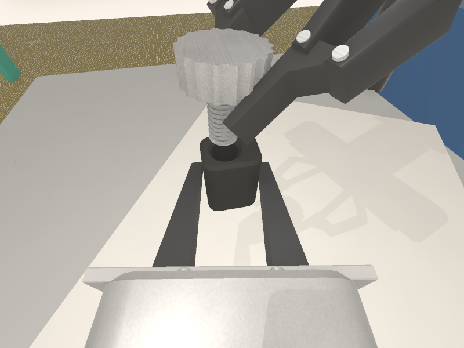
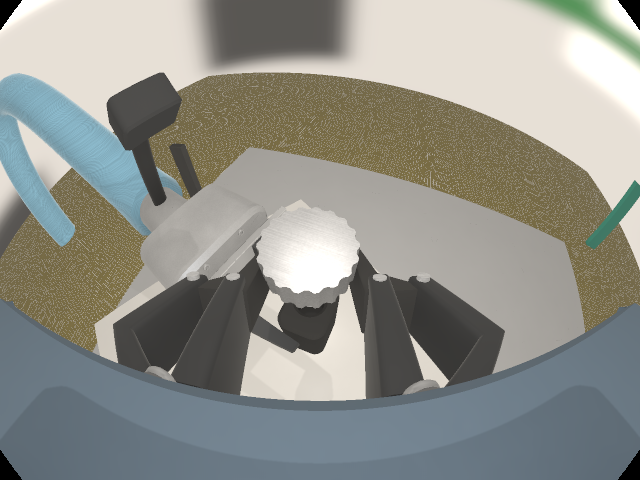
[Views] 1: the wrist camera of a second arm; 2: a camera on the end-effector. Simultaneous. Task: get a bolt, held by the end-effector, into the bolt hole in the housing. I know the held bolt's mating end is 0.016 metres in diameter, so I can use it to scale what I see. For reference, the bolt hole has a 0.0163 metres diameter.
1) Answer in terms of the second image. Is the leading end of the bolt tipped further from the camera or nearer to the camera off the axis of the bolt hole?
further

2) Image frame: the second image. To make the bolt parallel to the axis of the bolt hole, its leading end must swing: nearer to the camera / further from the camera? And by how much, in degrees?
2° nearer

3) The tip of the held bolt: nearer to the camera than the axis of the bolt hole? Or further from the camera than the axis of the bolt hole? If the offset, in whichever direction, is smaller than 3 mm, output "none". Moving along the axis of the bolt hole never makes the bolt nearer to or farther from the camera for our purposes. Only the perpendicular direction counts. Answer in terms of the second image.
none
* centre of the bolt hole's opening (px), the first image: x=225, y=149
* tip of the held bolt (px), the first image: x=223, y=136
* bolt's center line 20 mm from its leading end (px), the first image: x=223, y=104
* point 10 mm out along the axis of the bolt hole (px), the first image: x=224, y=135
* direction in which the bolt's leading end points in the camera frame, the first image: [-0.03, 0.65, 0.76]
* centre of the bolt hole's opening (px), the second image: x=310, y=300
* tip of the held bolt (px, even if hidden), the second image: x=311, y=293
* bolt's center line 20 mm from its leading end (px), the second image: x=309, y=276
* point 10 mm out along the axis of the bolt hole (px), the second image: x=309, y=293
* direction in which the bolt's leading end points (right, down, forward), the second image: [0.00, 0.58, 0.81]
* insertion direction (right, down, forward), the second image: [0.00, 0.61, 0.79]
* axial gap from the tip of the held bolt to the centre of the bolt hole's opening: 8.7 mm
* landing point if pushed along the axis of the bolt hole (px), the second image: x=311, y=300
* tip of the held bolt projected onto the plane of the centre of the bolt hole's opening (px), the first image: x=223, y=148
